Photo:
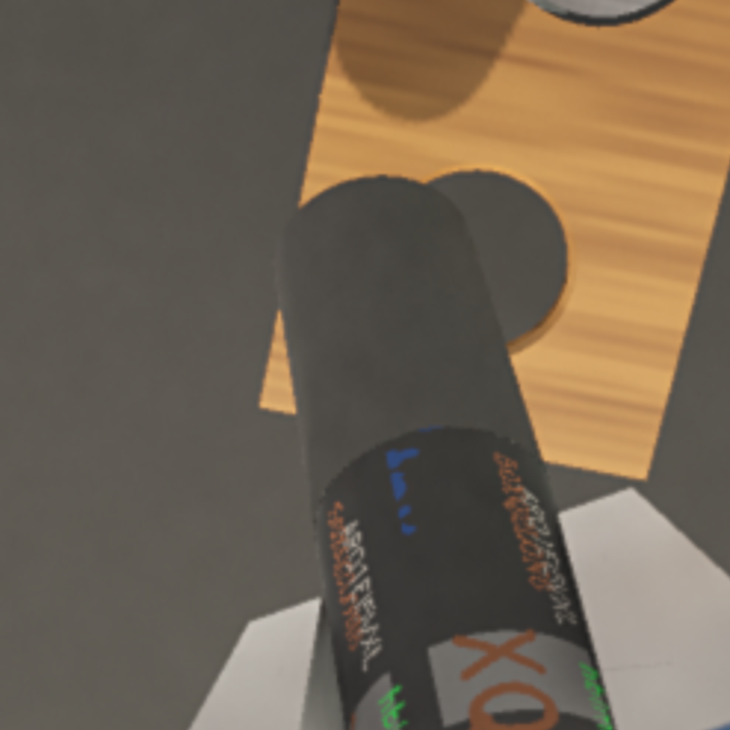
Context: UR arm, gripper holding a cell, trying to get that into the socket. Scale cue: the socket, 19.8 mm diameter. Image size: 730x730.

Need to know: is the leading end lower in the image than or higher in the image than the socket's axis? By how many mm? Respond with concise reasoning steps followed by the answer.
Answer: Leading end at (373, 257), socket at (474, 265)
Gap along the axis ≈ 18.8 mm
Pushed straight in, it lands at (370, 211)
Its miss has a component of 53.7 px up in the image
Scale that way ≈ 9.5 px/mm
Offset = 53.7 / 9.5 = 5.7 mm
Answer: higher, 5.7 mm

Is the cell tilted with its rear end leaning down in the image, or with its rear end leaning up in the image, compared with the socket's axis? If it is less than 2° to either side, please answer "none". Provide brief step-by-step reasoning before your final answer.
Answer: Leading end at (373, 257)
50 mm back along its center line: (470, 667)
If it were straight, that would be at (383, 453)
The difference has a component of 235.4 px down in the image
At about 13.85 px/mm, that's 235.4 / 13.85 = 17.0 mm
Its rear end leans asin(17.0 / 50) = 20° that way, so its leading end points up in the image
Answer: down

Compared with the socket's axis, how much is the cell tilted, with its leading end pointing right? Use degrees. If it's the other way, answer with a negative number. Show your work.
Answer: Leading end at (373, 257)
50 mm back along its center line: (470, 667)
If it were straight, that would be at (383, 453)
The difference has a component of 91.0 px right
At about 15.06 px/mm, that's 91.0 / 15.06 = 6.0 mm
Its rear end leans asin(6.0 / 50) = 7° that way, so its leading end points left
Answer: -7

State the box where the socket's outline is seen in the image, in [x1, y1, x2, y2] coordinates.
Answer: [378, 170, 569, 356]

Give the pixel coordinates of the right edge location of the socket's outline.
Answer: (570, 264)

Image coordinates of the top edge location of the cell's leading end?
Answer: (378, 172)

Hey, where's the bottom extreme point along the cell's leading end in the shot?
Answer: (368, 337)
